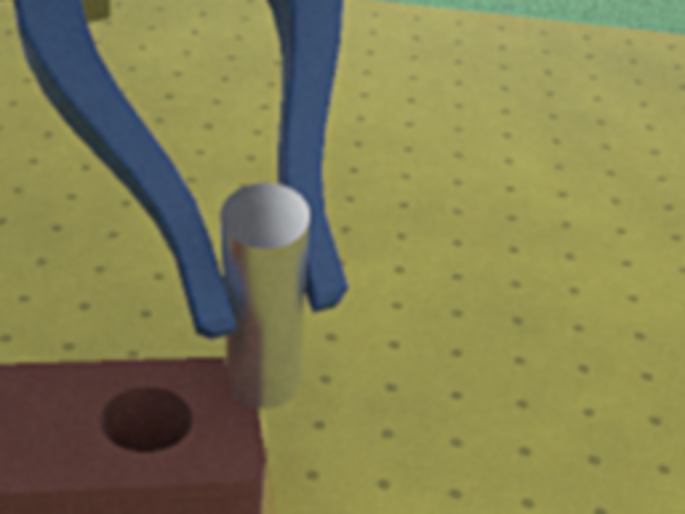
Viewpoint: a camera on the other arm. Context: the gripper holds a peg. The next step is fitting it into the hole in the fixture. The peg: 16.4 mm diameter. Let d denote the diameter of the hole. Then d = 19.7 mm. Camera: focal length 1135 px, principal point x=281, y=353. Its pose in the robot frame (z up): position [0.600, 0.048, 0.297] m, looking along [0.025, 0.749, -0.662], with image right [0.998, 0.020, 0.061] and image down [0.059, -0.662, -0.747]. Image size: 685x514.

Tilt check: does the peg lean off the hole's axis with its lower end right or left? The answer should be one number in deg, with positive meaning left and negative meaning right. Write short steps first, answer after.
Lower end at x=263, y=377
50 mm back along its center line: x=264, y=222
If it were straight, that would be at x=277, y=185
The difference has a component of 13.5 px left
At about 5.33 px/mm, that's 13.5 / 5.33 = 2.5 mm
Its back end leans asin(2.5 / 50) = 3° that way, so its lower end points right
Answer: -3
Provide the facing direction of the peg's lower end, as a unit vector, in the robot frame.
[0.04, 0.21, -0.98]
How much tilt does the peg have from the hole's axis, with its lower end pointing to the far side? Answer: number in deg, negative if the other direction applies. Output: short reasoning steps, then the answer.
If it were straight, the peg would be seen about 47° from end-on
It's seen about 35° from end-on
Its back end leans 47 - 35 = 12° to the near side, so its lower end points to the far side
Answer: 12
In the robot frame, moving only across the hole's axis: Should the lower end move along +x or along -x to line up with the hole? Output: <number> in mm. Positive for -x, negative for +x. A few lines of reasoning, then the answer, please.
Move right ≈ -25.0 mm, along [1.00, 0.05, 0.00]
Move to the far side ≈ -11.5 mm, along [-0.05, 1.00, 0.00]
x: -25.0 × 1.0 + -11.5 × -0.05 = -24.4 mm
Answer: 24.4
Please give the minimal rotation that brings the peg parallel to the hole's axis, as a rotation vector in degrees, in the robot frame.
[-12, 2, 0]
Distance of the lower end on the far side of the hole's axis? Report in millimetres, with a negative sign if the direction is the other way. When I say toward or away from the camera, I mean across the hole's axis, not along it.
11.5
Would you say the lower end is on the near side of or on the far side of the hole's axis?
far side
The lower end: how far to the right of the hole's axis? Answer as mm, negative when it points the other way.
25.0
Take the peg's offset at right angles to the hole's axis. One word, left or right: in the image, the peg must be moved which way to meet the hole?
left
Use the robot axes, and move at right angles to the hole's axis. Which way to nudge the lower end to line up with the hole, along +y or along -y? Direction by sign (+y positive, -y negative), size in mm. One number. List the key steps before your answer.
Move right ≈ -25.0 mm, along [1.00, 0.05, 0.00]
Move to the far side ≈ -11.5 mm, along [-0.05, 1.00, 0.00]
y: -25.0 × 0.05 + -11.5 × 1.0 = -12.8 mm
Answer: -12.8
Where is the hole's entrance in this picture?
x=146, y=418
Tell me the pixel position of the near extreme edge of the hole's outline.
x=143, y=452
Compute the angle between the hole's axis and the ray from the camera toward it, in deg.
45
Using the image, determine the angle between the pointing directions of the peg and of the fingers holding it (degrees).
65
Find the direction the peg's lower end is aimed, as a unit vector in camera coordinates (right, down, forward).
[-0.02, 0.59, 0.81]
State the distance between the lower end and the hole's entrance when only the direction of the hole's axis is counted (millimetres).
1.9
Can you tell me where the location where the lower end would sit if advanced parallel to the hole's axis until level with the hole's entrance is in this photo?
x=263, y=384
